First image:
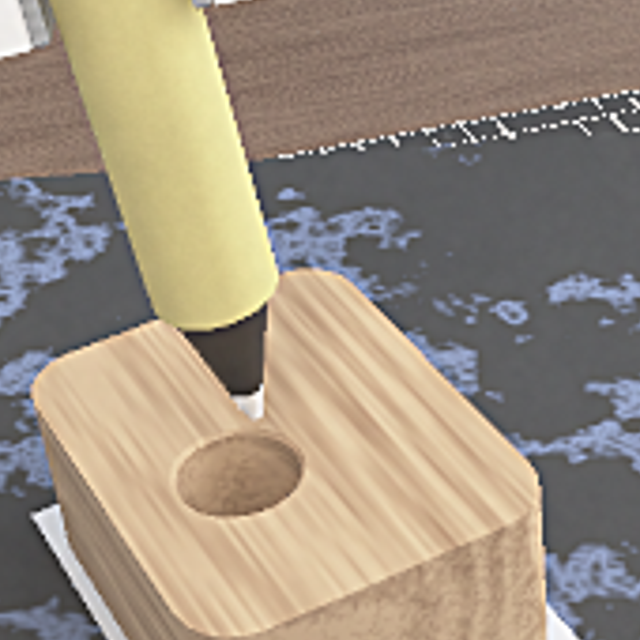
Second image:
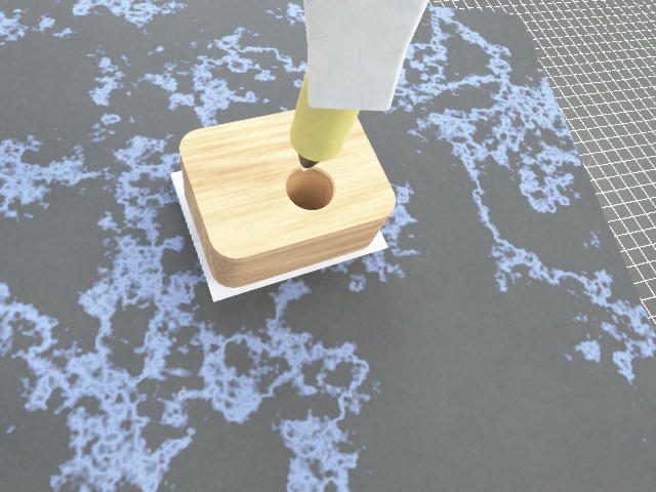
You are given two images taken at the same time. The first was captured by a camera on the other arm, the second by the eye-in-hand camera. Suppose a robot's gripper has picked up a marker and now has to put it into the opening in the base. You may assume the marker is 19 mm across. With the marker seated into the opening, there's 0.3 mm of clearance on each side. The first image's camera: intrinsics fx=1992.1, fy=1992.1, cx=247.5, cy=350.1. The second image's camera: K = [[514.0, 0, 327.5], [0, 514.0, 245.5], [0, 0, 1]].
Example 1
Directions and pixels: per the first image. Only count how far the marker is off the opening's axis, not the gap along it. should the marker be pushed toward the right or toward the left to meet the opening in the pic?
toward the left
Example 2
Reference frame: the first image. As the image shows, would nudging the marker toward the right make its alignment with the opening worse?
Yes
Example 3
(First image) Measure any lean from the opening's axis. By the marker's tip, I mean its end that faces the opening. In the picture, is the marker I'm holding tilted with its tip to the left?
No
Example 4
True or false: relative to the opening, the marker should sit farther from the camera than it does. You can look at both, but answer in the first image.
False
